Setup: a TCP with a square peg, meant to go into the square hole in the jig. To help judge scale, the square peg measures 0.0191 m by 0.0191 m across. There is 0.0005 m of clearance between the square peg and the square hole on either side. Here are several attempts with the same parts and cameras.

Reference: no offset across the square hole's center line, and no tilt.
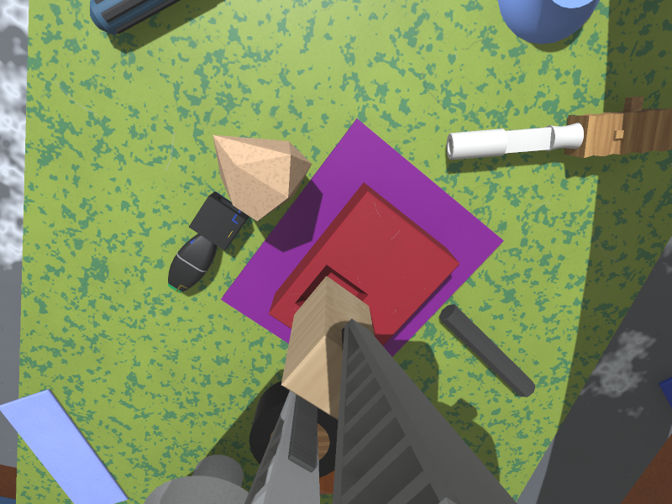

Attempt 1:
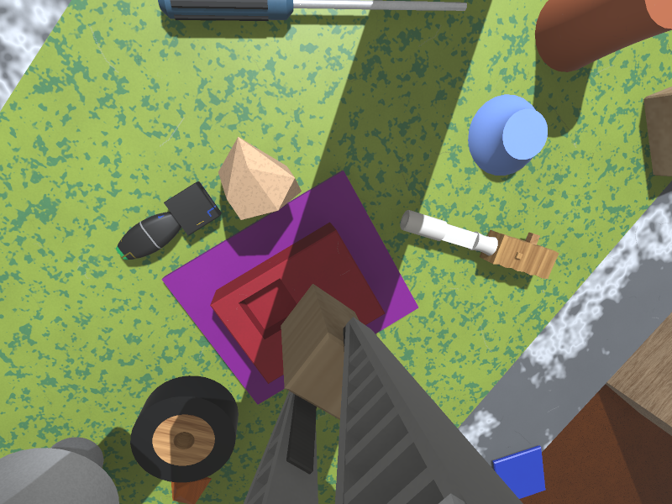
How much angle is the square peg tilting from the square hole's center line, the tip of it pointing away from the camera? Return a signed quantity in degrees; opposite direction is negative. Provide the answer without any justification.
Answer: 0
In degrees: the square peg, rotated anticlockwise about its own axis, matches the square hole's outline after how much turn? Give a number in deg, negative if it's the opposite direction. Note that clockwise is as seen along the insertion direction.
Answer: -23
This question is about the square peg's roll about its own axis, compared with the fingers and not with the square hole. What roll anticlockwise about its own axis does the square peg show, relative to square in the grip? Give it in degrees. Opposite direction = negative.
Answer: 0
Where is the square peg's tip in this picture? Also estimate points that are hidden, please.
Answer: (317, 317)
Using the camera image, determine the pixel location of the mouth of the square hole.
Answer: (272, 309)

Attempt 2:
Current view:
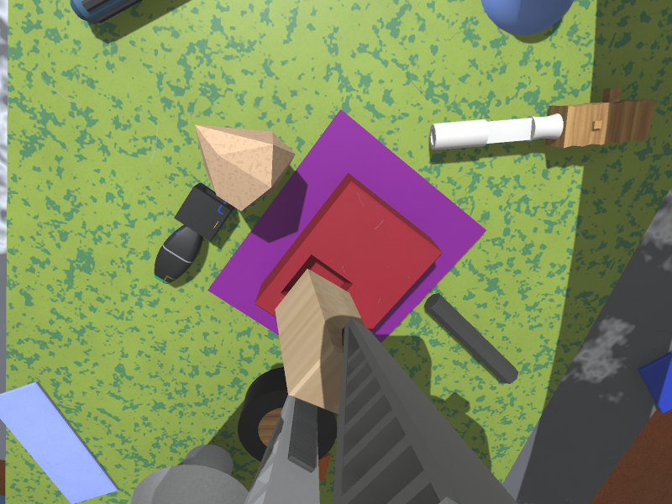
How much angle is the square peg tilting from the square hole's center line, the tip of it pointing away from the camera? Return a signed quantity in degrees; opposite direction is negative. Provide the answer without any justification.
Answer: -7
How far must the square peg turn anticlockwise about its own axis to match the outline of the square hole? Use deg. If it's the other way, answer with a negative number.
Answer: 0
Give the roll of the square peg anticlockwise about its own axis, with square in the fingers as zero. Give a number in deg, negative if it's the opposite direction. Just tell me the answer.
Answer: 0
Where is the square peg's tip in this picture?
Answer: (312, 299)
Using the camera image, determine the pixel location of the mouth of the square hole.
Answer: (316, 288)

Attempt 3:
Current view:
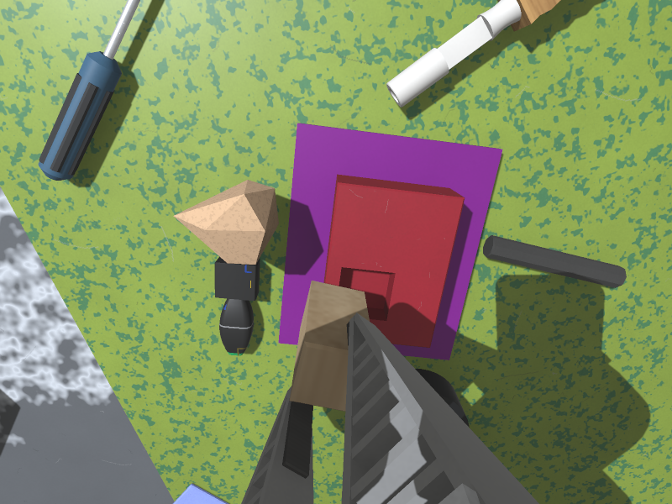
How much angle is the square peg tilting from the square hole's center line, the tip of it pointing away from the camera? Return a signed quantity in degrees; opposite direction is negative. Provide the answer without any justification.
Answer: 0
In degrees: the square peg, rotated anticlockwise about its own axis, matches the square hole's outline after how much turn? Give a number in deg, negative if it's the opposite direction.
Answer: 7
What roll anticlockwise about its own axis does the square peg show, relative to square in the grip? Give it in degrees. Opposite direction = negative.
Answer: 24
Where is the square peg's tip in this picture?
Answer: (331, 308)
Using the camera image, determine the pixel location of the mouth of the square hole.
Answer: (364, 294)

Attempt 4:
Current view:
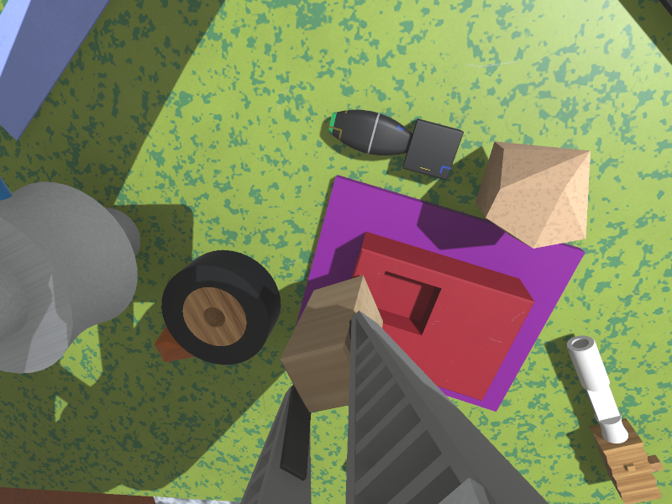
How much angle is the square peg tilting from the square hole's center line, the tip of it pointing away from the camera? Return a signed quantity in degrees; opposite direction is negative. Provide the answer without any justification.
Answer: -2
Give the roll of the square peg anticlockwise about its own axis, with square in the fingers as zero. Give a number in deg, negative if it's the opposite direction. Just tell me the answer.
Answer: -30
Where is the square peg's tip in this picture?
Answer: (348, 304)
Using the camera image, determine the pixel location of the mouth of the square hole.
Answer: (404, 304)

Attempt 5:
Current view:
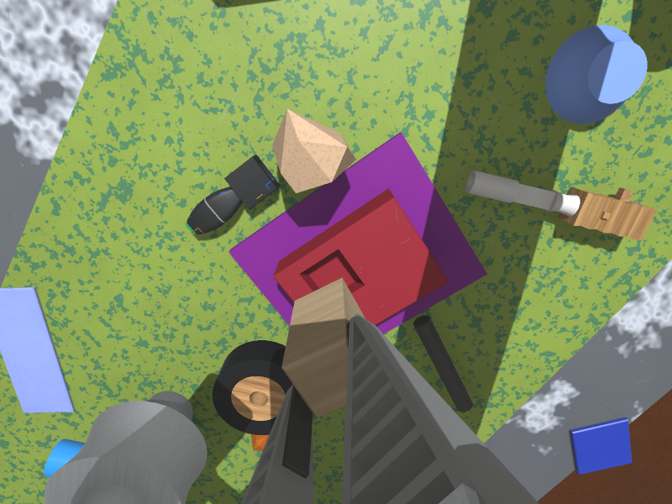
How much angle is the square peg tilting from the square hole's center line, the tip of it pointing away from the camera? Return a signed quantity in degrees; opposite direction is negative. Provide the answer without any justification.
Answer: 1
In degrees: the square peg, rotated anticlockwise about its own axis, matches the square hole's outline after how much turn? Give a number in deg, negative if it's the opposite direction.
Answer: 7
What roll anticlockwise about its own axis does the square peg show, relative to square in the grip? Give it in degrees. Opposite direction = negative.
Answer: -24
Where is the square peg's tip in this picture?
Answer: (331, 309)
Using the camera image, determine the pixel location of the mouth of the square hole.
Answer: (332, 279)

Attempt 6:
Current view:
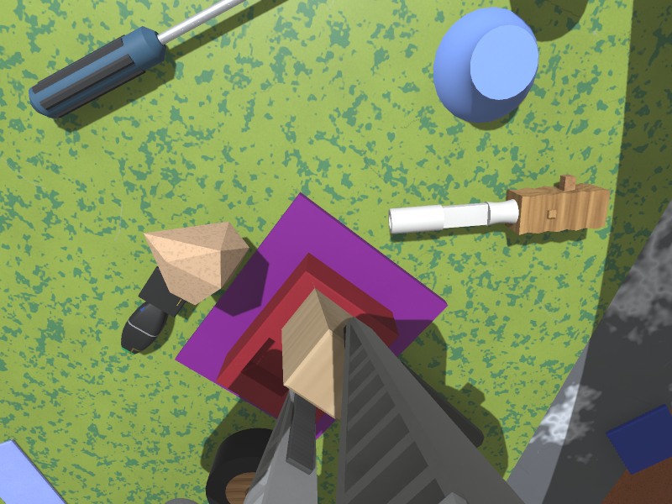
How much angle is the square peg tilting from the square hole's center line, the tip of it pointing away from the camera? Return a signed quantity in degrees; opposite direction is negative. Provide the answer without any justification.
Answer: 11
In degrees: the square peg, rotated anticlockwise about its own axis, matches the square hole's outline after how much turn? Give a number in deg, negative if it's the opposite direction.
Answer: 2
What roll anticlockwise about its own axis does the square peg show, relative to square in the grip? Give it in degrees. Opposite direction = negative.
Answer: -2
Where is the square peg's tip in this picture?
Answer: (318, 322)
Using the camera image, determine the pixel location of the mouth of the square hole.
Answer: (275, 368)

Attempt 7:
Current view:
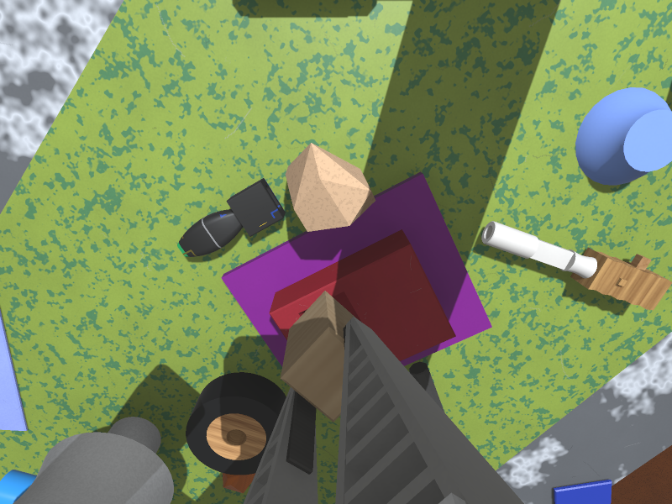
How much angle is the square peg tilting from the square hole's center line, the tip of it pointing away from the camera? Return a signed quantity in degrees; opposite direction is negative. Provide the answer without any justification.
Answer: 11
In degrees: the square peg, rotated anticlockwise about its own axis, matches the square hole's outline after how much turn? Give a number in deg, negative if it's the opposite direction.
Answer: -19
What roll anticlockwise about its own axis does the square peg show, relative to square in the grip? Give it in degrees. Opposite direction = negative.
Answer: -5
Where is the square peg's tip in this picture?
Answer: (326, 325)
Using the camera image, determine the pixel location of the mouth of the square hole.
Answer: (333, 322)
